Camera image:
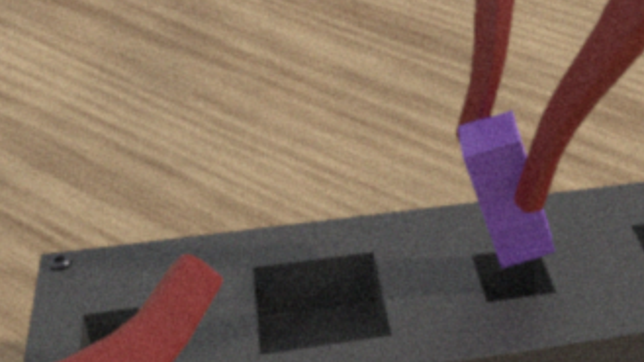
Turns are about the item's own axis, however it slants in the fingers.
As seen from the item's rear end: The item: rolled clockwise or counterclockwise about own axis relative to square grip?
clockwise

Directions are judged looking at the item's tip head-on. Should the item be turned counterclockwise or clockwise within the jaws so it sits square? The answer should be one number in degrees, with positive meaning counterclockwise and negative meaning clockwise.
-25

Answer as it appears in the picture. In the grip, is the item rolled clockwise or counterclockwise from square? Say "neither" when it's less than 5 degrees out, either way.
clockwise
